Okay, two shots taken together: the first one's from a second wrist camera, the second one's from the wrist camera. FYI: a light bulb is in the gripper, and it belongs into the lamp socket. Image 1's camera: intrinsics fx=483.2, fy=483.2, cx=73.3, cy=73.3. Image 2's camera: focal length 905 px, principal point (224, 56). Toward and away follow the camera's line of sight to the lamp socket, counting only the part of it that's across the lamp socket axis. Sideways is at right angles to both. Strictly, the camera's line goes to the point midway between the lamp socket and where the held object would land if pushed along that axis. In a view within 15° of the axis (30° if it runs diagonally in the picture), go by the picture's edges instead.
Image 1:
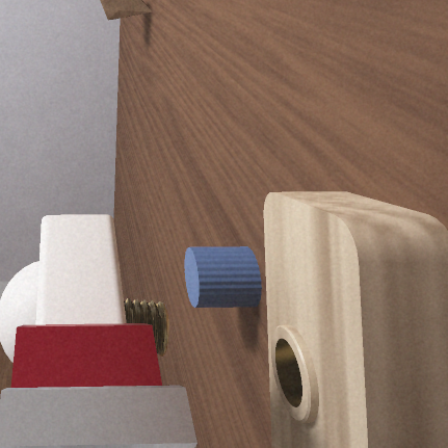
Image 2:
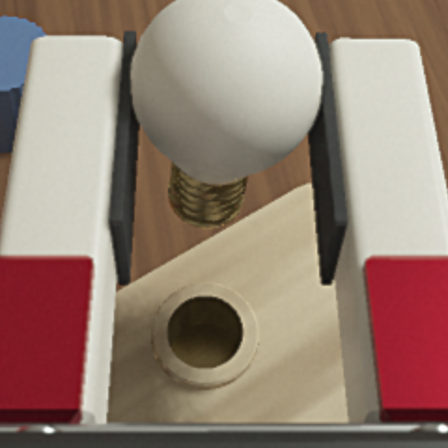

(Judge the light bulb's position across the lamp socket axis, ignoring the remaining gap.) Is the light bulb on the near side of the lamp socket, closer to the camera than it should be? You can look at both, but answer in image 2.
No
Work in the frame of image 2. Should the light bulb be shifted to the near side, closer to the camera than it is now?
Yes
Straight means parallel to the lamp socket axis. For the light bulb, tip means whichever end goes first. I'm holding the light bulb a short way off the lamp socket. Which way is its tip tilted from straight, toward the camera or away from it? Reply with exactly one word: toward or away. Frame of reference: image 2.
toward
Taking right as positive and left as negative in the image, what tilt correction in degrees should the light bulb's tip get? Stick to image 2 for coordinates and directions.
6°
